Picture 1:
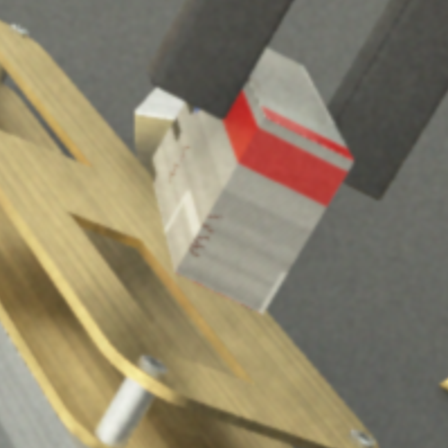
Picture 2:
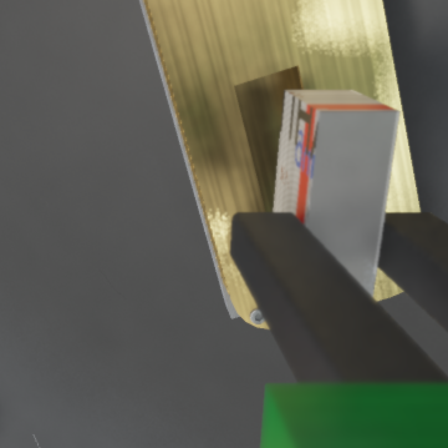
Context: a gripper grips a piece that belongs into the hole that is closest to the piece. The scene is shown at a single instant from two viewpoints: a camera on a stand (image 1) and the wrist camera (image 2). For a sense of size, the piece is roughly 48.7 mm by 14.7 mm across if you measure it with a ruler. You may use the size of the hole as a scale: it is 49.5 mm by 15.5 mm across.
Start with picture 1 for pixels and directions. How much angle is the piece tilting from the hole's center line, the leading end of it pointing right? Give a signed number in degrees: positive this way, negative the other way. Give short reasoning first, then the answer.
Leading end at [201, 235]
20 mm back along its center line: [264, 126]
If it were straight, that would be at [265, 126]
The difference has a component of 0.6 px left
At about 6.5 px/mm, that's 0.6 / 6.5 = 0.1 mm
Its back end leans asin(0.1 / 20) = 0° that way
Answer: 0

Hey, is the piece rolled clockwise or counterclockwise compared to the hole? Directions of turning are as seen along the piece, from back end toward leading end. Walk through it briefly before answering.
Across its leading end, its midline runs from [160, 215] to [242, 254]
Matched to the hole, that would run from [163, 221] to [238, 248]
So it's rolled about 18° clockwise
Answer: Clockwise

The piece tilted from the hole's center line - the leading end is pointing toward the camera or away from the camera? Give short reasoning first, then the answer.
If it were straight, the piece would be seen about 77° from end-on
It's seen about 75° from end-on
Its back end leans 77 - 75 = 2° toward the camera, so its leading end points away from the camera
Answer: Away
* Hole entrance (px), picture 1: [156, 293]
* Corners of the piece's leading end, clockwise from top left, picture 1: [148, 165], [225, 202], [262, 314], [174, 273]
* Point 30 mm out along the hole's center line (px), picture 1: [250, 132]
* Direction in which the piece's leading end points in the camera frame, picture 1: [-0.46, 0.83, 0.33]
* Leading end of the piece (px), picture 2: [306, 198]
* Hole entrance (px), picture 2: [289, 174]
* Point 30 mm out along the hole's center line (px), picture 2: [328, 208]
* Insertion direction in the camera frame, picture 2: [0.00, -0.31, 0.95]
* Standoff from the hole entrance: 12.5 mm
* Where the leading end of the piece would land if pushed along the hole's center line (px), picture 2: [292, 185]
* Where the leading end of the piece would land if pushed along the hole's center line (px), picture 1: [163, 301]
